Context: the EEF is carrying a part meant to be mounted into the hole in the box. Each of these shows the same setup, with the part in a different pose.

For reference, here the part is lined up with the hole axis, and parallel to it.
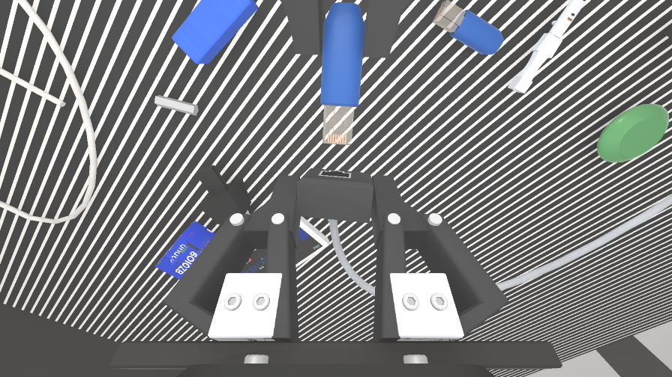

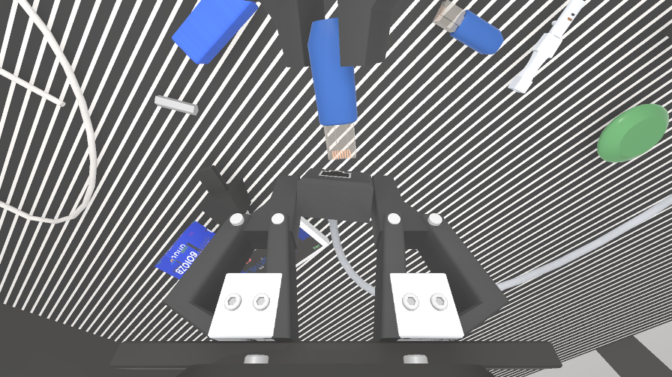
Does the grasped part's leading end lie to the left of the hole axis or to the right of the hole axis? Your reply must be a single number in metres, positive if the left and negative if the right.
-0.0026
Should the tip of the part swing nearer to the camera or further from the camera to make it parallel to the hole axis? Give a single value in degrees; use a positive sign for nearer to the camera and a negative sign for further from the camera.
12
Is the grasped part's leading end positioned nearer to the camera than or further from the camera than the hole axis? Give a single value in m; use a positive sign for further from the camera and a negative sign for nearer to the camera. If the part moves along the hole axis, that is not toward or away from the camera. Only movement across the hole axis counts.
0.0008
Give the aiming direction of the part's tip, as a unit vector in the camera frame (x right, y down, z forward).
[0.12, 0.87, 0.48]

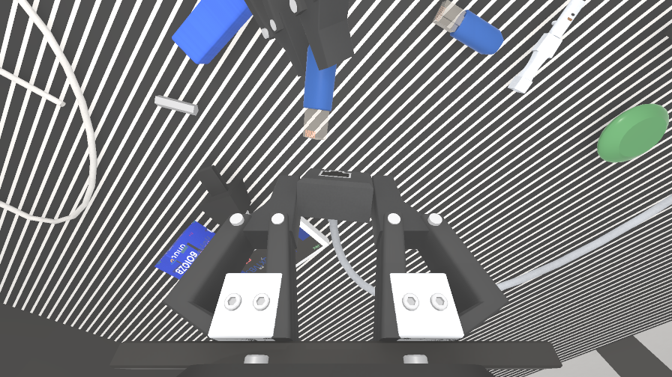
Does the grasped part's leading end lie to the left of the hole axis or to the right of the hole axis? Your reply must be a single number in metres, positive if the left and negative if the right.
0.0109
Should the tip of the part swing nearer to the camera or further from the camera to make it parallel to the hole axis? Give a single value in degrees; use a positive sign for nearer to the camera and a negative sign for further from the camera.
0
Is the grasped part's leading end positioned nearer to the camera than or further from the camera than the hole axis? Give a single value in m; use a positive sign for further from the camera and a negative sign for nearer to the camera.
0.0298
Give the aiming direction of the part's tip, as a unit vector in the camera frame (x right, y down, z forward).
[-0.12, 0.94, 0.31]

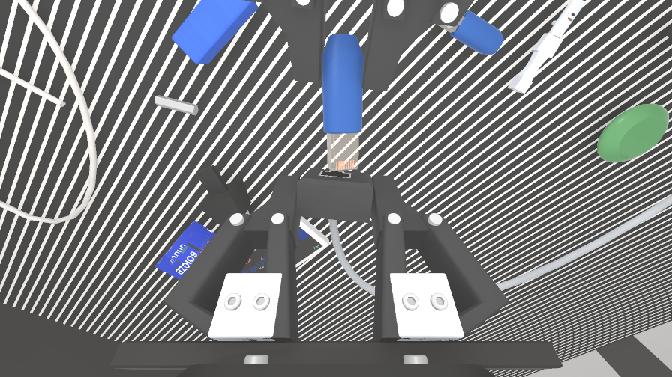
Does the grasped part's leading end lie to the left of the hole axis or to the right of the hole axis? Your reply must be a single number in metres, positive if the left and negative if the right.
-0.0030
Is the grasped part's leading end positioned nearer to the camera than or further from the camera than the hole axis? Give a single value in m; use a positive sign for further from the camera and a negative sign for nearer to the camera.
-0.0026
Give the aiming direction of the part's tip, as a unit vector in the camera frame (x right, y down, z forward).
[0.01, 0.95, 0.31]

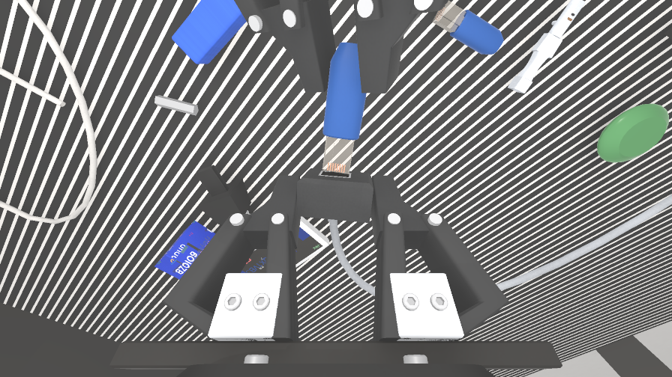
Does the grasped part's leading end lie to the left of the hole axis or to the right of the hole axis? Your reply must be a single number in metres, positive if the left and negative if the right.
-0.0002
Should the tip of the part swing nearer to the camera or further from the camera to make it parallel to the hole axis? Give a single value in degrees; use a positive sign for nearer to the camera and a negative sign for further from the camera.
4
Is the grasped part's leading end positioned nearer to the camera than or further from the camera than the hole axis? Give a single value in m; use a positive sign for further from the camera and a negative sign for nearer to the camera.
0.0015
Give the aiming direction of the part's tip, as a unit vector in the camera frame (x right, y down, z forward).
[-0.13, 0.92, 0.37]

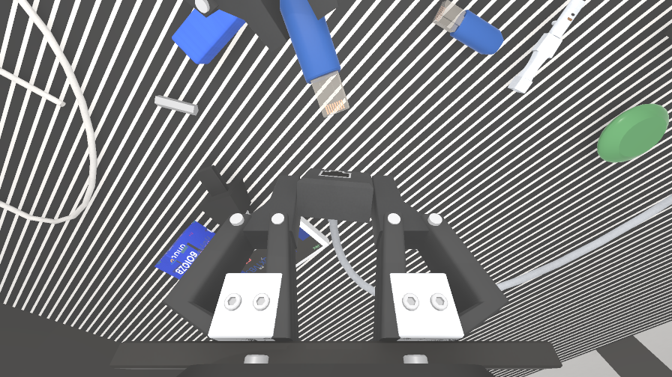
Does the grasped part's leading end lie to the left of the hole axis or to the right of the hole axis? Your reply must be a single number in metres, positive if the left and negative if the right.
0.0012
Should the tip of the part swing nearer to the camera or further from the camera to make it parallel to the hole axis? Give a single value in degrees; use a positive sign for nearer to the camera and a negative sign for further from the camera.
-1
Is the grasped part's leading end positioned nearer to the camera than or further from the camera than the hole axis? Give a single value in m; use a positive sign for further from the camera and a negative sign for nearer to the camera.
0.0061
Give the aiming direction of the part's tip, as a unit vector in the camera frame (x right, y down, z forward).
[0.34, 0.90, 0.27]

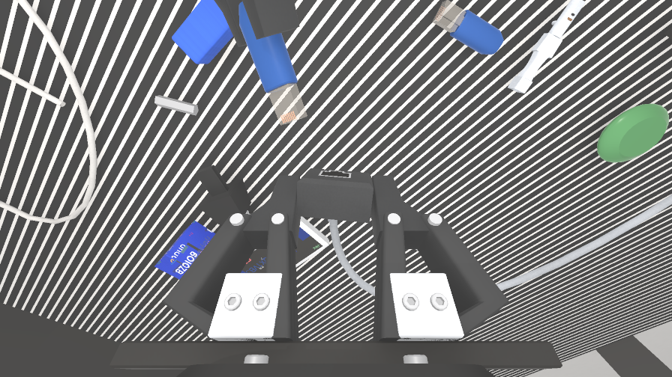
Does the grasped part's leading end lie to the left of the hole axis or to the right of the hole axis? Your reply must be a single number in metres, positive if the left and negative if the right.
0.0193
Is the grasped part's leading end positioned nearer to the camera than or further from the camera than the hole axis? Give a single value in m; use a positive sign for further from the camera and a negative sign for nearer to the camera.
0.0153
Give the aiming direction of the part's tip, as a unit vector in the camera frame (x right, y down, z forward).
[0.31, 0.90, 0.30]

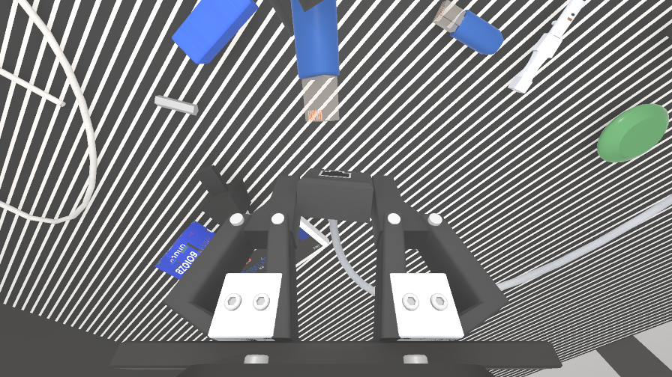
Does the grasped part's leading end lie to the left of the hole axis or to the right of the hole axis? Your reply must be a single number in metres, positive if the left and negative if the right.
0.0064
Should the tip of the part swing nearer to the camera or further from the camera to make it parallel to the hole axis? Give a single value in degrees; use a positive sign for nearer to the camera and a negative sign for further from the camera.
1
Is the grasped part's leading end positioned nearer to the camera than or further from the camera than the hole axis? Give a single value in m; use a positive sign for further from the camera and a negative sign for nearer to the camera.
-0.0076
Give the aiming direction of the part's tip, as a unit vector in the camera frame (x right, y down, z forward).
[0.06, 0.94, 0.32]
